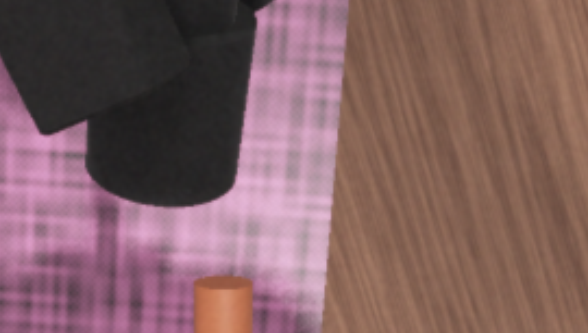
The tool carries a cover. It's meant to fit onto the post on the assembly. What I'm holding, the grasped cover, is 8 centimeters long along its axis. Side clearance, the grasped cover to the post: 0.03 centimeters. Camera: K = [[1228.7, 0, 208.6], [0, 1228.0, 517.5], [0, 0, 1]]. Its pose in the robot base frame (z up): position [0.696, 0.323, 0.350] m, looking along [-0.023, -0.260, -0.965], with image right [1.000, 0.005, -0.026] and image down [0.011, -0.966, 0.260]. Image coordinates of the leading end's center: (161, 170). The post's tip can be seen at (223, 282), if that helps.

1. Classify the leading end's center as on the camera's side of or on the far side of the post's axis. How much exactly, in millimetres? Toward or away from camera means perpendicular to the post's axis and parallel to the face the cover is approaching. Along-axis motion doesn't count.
Far side, 7.4 mm

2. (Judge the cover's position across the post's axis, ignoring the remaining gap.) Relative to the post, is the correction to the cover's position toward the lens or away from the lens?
Toward the lens

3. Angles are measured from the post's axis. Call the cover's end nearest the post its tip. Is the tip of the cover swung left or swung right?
It's swung left.

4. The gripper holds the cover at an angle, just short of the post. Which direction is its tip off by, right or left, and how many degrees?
Left, 6 degrees

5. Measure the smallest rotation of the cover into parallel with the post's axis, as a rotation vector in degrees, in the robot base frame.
[-18, -1, 7]

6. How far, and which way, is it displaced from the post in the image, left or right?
7.1 mm left

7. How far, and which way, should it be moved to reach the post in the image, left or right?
7.1 mm right

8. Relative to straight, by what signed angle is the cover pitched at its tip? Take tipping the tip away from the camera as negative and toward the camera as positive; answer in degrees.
-18°

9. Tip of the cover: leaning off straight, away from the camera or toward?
Away

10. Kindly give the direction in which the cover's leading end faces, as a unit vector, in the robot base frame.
[-0.12, -0.88, -0.46]

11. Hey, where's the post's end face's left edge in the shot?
(193, 282)

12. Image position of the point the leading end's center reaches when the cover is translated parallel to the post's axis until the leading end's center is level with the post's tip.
(162, 267)
